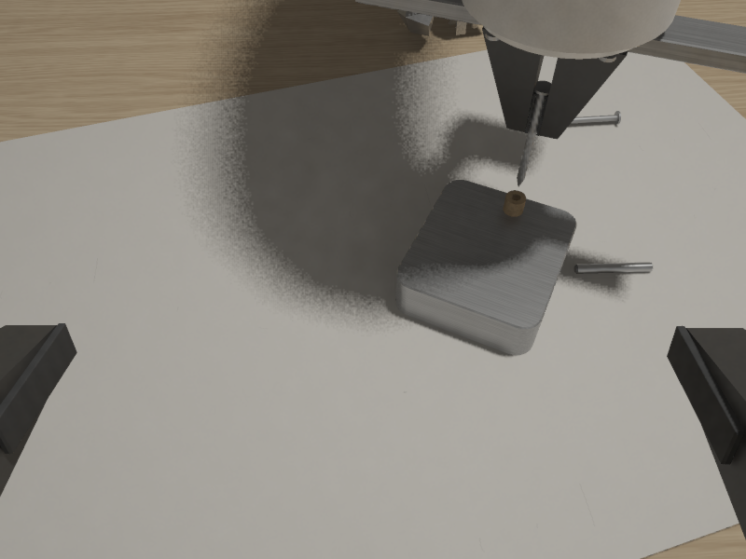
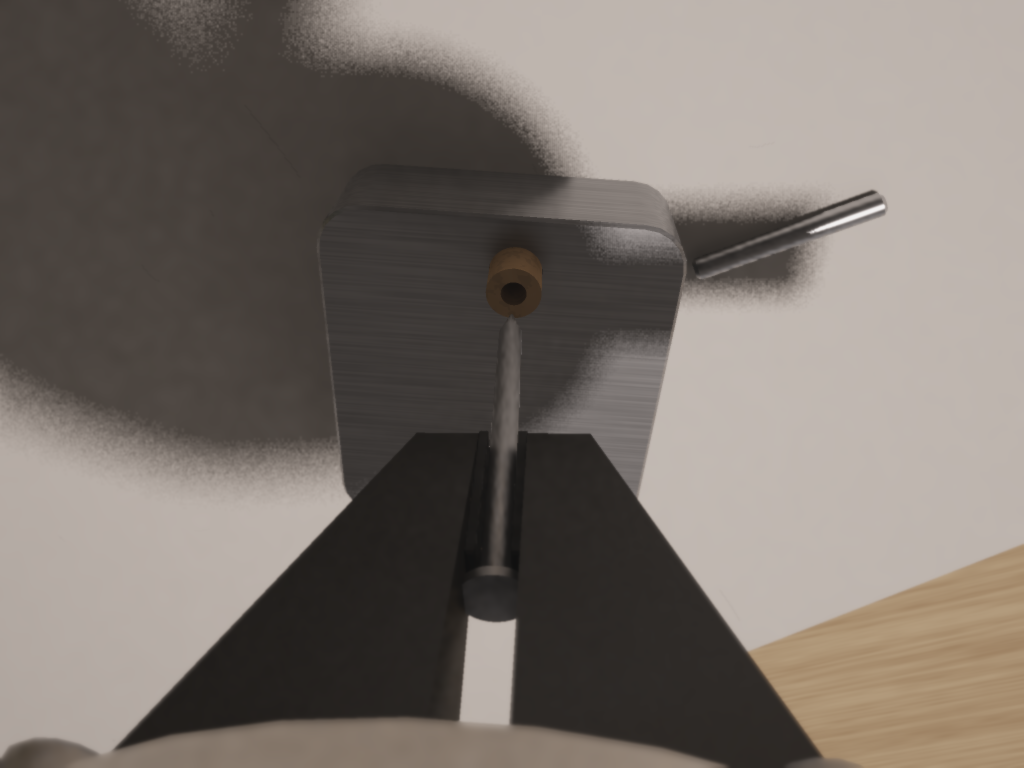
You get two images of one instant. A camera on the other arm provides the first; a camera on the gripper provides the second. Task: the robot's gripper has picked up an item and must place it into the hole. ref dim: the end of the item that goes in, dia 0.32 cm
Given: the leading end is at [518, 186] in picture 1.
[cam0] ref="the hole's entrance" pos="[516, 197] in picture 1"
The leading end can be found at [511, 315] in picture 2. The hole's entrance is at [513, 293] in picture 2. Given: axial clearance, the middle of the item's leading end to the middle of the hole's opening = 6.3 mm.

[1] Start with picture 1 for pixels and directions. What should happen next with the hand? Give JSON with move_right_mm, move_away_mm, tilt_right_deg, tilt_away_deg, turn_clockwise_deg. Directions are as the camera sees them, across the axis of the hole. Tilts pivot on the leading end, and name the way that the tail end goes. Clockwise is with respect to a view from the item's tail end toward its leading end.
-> {"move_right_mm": 0.0, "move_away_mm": 0.1, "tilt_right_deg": -1, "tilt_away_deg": 2, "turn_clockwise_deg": 0}
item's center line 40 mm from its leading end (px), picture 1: [538, 108]
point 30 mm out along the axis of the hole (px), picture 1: [529, 141]
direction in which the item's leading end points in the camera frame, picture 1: [0.01, 0.59, 0.81]
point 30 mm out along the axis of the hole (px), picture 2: [502, 414]
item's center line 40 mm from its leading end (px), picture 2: [499, 522]
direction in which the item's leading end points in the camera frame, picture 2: [0.03, -0.60, 0.80]
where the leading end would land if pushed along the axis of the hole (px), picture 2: [513, 294]
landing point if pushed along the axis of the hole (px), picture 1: [515, 197]
